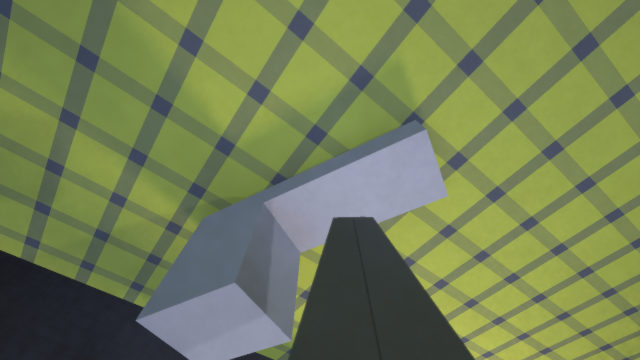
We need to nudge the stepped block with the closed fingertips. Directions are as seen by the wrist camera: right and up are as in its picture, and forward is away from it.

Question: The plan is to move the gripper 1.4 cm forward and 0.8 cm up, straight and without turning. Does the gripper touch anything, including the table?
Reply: No.

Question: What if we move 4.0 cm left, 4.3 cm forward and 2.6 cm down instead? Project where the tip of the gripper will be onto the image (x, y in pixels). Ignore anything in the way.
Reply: (268, 260)

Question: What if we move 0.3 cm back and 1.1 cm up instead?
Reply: (352, 197)

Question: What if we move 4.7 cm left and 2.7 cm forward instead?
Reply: (248, 216)

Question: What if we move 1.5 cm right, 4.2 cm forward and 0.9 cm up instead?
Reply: (370, 195)
